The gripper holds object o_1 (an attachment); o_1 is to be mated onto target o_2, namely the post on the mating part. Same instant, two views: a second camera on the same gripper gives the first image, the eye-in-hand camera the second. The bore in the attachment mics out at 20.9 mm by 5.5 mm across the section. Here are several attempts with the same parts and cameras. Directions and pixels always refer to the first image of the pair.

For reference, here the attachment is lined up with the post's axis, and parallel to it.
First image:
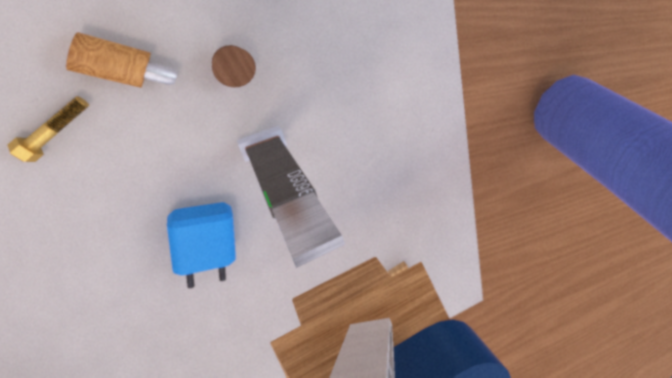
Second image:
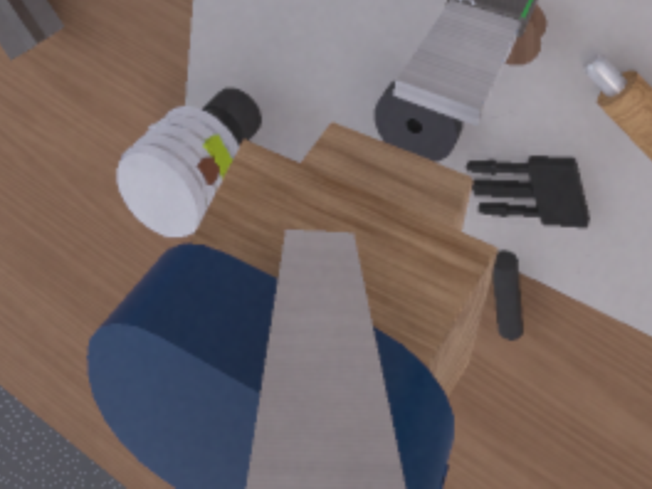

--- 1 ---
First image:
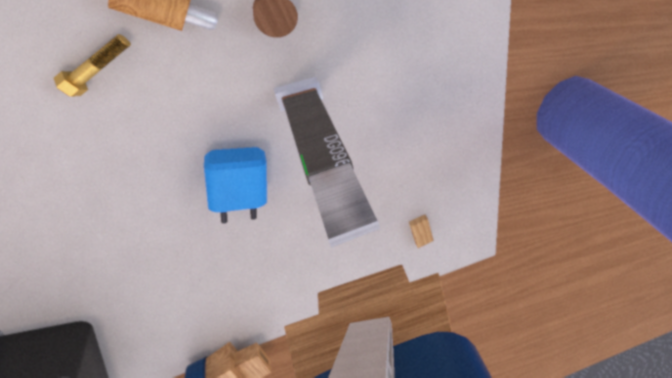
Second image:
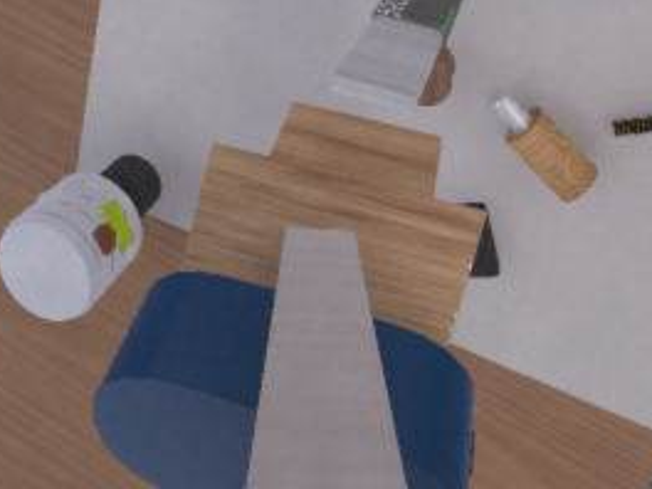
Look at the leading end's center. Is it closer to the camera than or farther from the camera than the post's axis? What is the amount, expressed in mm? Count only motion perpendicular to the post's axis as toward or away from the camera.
Farther, 2.8 mm

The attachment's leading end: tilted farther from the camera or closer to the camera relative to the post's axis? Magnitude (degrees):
Farther, 16.2°

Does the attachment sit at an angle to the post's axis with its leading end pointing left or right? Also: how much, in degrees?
Right, 4.0°

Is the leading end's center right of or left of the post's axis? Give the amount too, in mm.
Left, 4.0 mm

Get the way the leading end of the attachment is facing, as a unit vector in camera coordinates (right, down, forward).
[-0.23, -0.25, 0.94]

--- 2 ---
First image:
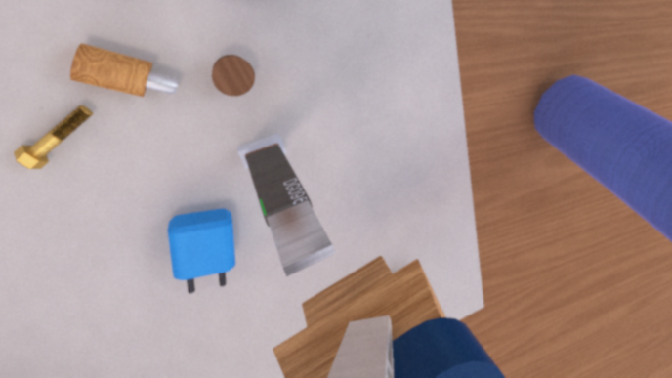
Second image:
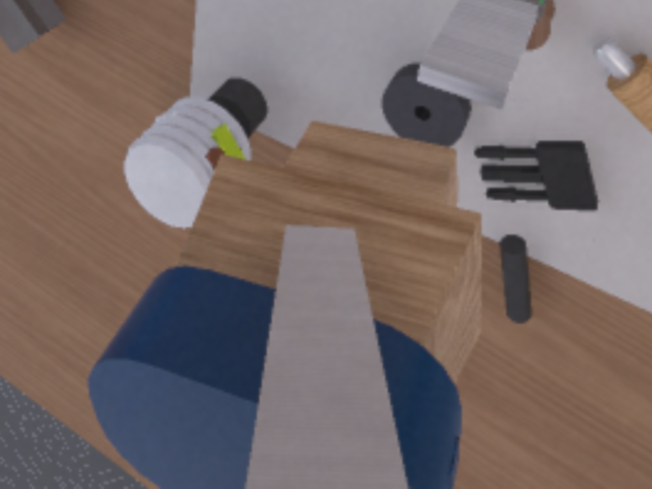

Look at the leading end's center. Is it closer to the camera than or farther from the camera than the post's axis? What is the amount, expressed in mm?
Closer, 0.8 mm

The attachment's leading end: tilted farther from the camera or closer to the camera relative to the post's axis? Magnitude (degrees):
Farther, 3.0°

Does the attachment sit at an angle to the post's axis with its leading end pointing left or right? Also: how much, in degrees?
Right, 3.5°

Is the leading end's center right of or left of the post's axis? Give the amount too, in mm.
Right, 7.7 mm

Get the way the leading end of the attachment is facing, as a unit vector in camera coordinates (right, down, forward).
[-0.36, -0.25, 0.90]
